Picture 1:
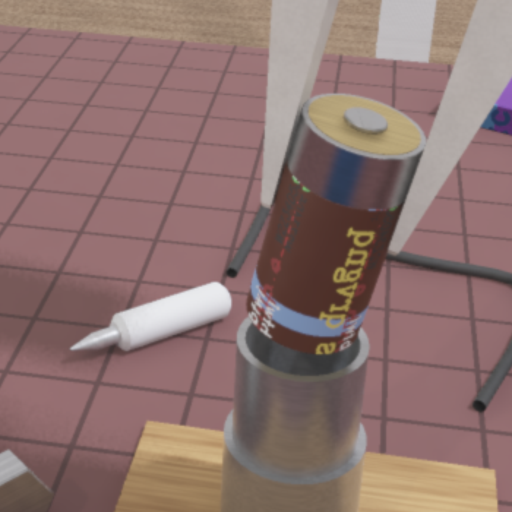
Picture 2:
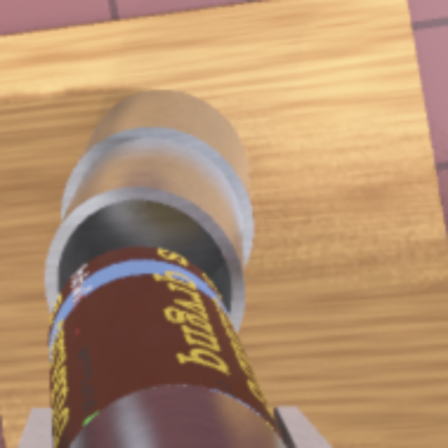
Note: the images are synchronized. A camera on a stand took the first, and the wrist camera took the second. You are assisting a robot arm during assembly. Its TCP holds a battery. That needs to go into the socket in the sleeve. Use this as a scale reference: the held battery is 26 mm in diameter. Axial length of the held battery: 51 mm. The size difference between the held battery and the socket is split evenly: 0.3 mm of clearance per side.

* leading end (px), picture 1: (302, 316)
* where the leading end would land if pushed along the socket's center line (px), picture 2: (144, 308)
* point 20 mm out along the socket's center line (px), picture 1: (309, 266)
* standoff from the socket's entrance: 9 mm
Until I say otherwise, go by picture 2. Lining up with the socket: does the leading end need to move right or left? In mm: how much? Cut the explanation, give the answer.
left, 1 mm
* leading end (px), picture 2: (139, 335)
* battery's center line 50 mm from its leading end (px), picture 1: (364, 123)
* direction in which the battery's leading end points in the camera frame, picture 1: [-0.22, 0.84, 0.50]
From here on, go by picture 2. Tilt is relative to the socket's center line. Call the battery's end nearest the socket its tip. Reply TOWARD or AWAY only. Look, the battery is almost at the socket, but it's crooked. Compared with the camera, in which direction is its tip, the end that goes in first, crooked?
AWAY
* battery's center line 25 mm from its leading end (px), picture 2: (161, 437)
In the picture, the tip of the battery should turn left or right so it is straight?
right
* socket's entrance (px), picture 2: (143, 286)
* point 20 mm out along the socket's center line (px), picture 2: (130, 350)
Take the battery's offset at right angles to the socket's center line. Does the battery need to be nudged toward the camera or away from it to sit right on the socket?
Toward it
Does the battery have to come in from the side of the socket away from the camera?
Yes
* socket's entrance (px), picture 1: (302, 340)
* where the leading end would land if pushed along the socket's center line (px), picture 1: (299, 348)
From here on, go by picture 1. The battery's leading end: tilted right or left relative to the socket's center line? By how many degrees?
left, 10.7°
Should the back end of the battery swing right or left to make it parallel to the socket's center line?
left
